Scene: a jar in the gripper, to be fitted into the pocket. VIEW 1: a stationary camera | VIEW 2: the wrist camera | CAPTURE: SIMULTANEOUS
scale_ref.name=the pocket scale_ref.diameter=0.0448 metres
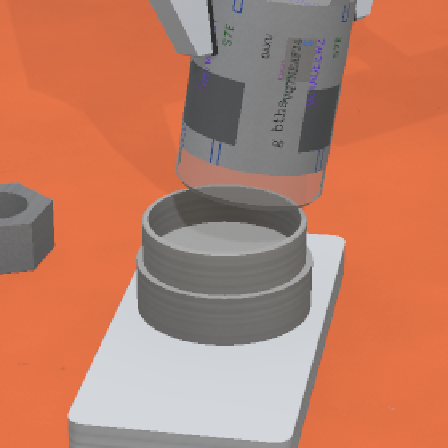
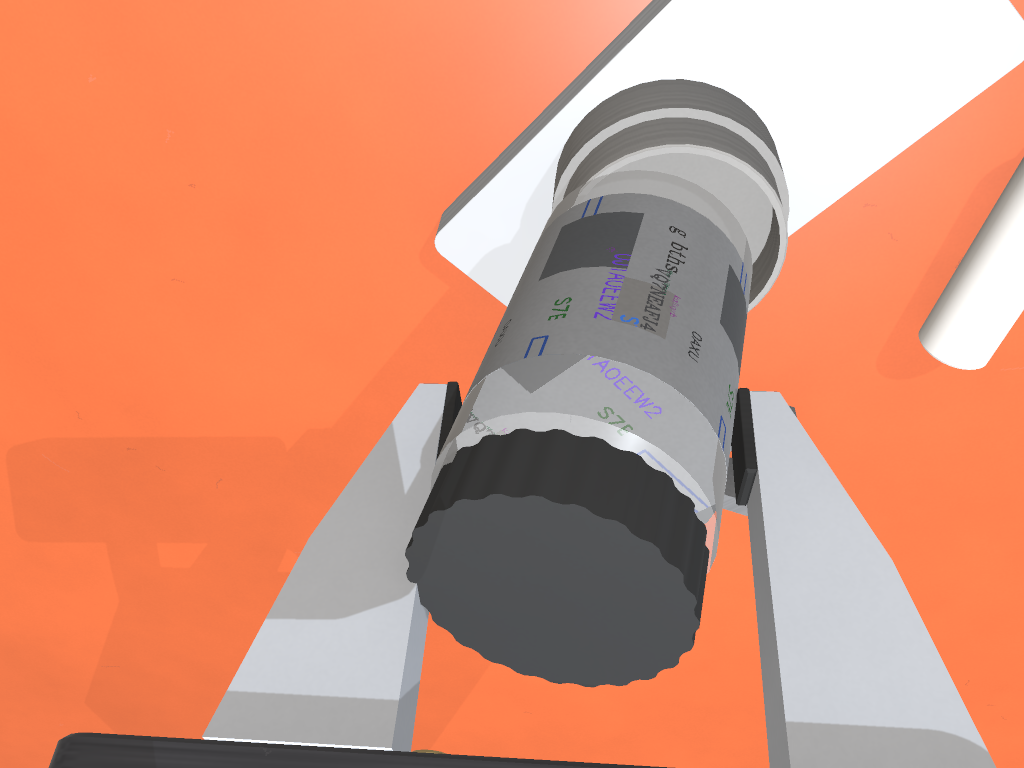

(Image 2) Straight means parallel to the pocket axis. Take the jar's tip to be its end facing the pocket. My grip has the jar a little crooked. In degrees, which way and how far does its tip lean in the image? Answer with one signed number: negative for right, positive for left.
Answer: -10°
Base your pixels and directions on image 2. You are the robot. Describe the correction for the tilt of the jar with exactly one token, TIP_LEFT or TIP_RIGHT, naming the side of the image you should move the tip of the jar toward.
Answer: TIP_LEFT
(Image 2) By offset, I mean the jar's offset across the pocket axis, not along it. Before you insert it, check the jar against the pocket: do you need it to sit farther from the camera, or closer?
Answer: Farther
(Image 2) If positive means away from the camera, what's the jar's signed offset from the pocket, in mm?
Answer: -3.7 mm
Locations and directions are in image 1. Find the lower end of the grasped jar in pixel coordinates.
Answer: [247, 187]
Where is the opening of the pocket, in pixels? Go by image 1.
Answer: [224, 218]
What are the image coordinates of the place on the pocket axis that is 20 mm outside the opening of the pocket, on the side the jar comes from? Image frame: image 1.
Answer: [224, 154]
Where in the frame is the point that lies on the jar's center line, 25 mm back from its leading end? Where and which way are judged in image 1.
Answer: [261, 103]
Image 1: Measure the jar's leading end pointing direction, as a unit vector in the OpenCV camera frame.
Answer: [-0.14, 0.88, 0.46]
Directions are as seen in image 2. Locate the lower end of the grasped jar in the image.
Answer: [644, 262]
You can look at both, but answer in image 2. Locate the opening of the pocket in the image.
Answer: [671, 251]
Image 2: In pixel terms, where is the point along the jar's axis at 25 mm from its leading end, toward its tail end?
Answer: [623, 336]
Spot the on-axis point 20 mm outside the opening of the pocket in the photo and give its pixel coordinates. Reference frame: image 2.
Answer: [675, 305]
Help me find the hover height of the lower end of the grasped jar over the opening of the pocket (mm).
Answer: 9.3
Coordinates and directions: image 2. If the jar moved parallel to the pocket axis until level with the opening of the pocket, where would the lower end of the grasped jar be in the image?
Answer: [643, 238]
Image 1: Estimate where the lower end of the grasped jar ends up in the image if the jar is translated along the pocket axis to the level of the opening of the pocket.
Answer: [247, 216]
